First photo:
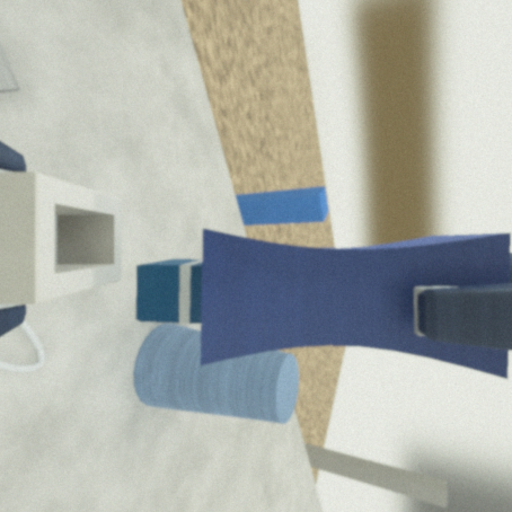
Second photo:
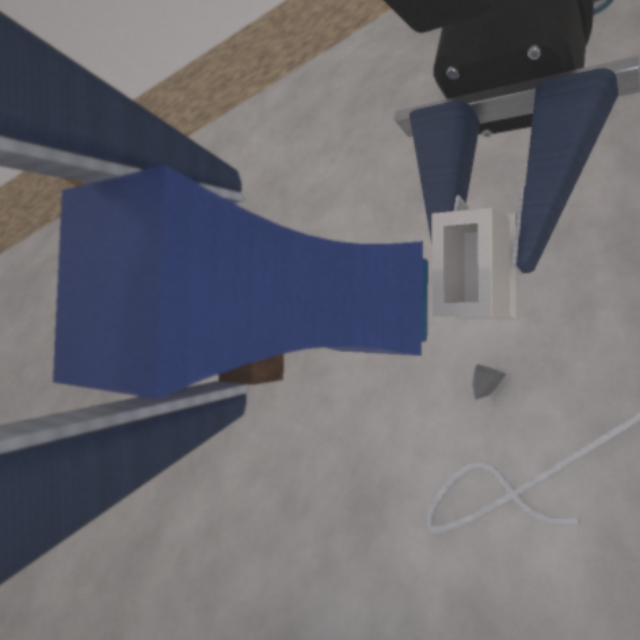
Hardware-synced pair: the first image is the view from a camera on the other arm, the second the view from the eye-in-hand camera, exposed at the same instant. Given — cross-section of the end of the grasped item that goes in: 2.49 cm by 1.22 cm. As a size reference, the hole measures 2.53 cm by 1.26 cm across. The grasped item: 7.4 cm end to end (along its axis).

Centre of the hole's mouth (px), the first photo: [89, 239]
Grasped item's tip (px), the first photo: [154, 285]
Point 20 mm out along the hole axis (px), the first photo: [181, 239]
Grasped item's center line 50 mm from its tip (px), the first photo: [359, 291]
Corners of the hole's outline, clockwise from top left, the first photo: [54, 203], [114, 214], [114, 264], [54, 273]
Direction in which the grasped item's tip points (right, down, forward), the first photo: [-1.00, -0.02, 0.07]
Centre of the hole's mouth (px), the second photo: [460, 263]
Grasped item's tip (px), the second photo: [412, 300]
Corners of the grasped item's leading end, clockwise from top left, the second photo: [397, 263], [428, 261], [427, 339], [396, 338]
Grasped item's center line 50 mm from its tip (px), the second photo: [260, 291]
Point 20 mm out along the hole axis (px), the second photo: [426, 257]
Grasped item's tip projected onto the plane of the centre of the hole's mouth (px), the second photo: [430, 300]
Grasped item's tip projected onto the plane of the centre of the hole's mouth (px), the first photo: [113, 285]

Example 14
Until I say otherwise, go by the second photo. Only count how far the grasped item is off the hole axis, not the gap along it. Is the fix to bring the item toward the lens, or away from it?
Toward the lens, 10 mm.

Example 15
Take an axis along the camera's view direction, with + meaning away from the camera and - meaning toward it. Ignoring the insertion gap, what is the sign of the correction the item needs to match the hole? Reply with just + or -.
-

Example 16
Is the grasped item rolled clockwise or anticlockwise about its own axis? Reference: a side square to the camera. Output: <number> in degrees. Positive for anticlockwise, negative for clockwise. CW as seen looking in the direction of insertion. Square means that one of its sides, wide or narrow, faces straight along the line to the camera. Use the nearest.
3

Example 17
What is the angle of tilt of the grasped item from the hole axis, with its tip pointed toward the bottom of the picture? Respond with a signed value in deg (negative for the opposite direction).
2

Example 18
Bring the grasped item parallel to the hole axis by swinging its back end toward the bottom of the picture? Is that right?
Yes

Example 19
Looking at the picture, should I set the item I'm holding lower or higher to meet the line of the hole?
higher

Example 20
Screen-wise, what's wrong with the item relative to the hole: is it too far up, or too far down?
It's too far down on the screen.

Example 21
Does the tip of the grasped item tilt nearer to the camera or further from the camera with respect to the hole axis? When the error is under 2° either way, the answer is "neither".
neither

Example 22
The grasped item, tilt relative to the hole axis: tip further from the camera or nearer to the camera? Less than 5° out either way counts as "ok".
ok

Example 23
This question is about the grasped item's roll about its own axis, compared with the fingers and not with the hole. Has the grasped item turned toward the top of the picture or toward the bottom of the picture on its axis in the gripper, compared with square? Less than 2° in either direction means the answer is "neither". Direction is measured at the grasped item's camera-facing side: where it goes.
neither
